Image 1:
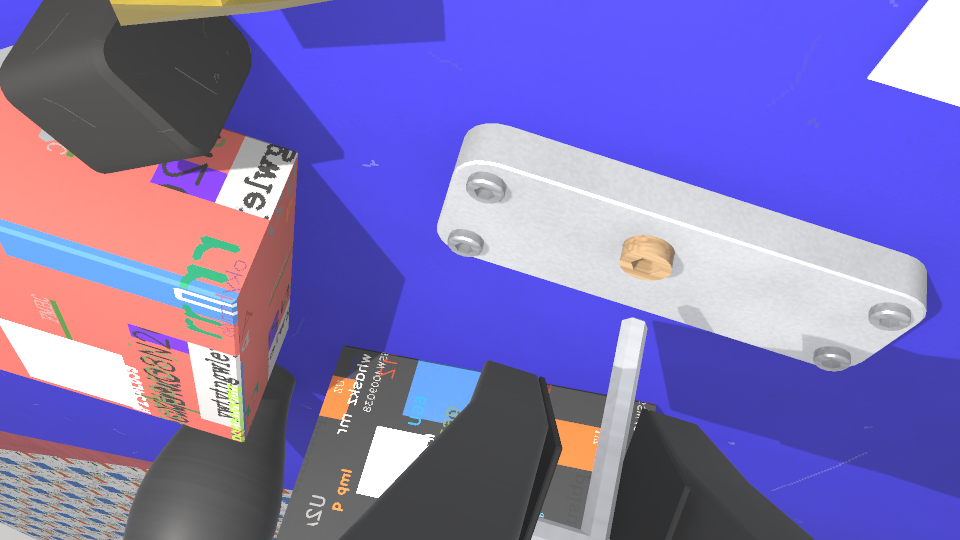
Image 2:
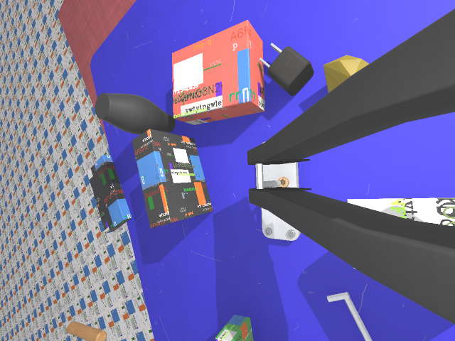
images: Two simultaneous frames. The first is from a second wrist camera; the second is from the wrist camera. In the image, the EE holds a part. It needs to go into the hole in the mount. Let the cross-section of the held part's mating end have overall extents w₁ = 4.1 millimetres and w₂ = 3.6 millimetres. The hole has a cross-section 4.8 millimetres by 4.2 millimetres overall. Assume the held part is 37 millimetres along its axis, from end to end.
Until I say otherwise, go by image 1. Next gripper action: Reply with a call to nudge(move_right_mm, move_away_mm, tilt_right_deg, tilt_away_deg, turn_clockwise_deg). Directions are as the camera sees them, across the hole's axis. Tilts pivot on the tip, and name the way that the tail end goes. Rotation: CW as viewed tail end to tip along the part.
nudge(0.0, 0.0, 0, 0, 0)
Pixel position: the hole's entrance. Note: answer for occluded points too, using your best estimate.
[645, 266]
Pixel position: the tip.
[635, 322]
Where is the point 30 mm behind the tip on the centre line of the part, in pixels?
[599, 513]
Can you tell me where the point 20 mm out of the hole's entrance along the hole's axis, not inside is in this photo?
[624, 381]
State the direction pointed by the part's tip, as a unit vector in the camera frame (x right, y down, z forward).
[0.24, -0.84, 0.48]
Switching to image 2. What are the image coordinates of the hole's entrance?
[282, 182]
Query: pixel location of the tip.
[278, 183]
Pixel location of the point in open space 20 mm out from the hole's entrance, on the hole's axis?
[274, 183]
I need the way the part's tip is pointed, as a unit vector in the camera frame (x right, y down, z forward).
[0.51, 0.01, 0.86]
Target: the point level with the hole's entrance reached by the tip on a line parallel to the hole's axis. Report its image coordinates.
[282, 182]
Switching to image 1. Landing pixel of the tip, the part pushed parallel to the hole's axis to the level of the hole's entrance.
[645, 266]
